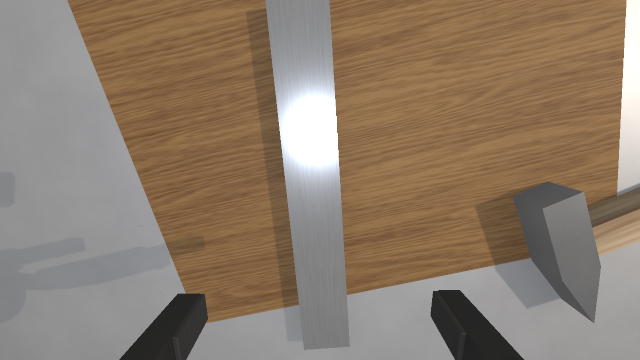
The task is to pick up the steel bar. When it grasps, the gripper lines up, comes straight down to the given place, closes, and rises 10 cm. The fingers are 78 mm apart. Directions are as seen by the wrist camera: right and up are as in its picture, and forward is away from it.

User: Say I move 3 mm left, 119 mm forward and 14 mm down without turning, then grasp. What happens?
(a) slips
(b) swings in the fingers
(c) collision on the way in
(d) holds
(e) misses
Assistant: b

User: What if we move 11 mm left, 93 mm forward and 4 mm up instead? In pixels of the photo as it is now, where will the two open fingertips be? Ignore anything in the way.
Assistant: (248, 236) and (359, 235)

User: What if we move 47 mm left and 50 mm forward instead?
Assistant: (158, 261) and (303, 259)

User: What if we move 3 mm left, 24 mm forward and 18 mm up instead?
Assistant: (224, 239) and (401, 237)

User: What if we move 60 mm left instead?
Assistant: (35, 306) and (260, 303)
